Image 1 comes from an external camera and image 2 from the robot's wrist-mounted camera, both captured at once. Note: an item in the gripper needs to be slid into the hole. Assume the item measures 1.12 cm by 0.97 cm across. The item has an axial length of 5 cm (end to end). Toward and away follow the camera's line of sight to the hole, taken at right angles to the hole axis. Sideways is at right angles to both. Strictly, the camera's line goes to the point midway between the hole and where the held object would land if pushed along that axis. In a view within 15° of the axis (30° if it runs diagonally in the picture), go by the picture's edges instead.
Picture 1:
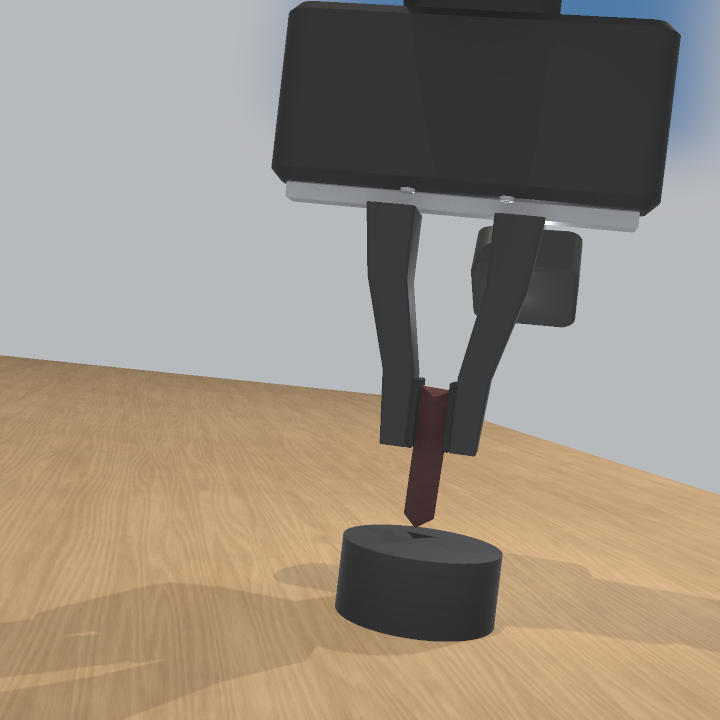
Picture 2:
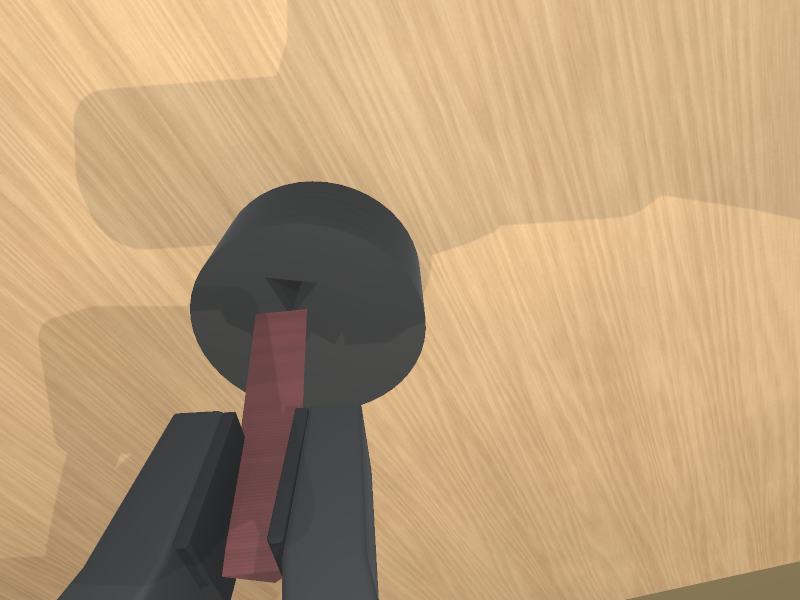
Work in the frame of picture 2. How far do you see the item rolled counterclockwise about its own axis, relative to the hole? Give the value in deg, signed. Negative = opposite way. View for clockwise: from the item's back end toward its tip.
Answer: 11
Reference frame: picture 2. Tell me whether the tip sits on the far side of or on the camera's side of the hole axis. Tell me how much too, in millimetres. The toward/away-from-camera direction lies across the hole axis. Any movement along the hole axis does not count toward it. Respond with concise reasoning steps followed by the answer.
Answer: Picture 2: tip at (284, 320), hole at (291, 292)
Picture 1: tip at (417, 520), hole at (419, 535)
Let g be the gap along the axis, d the offset away from picture 2's camera, and s the offset to the right in picture 2
s ≈ 0.5 mm
In picture 2 it looks 6.3 mm out along the axis: 0.57 g + 0.82 d = 6.3
In picture 1 it looks 5.5 mm out along the axis: 0.98 g - 0.17 d - 0.1 s = 5.5
Solving: g = 6.2 mm, d = 3.3 mm
Final answer: 3.3 mm to the far side
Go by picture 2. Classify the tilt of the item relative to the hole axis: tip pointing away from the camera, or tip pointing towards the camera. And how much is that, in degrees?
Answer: 15° towards
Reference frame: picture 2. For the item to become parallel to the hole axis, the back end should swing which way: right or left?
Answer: left
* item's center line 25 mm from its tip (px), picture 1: (426, 457)
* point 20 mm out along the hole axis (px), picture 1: (425, 481)
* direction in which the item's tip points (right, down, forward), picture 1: [-0.11, 0.94, 0.32]
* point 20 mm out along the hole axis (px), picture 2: (273, 348)
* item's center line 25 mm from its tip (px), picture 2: (276, 425)
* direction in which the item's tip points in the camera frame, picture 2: [-0.09, -0.78, 0.62]
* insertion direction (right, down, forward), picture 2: [-0.02, -0.56, 0.83]
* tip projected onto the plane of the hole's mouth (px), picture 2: (289, 304)
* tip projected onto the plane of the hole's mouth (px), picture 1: (415, 537)
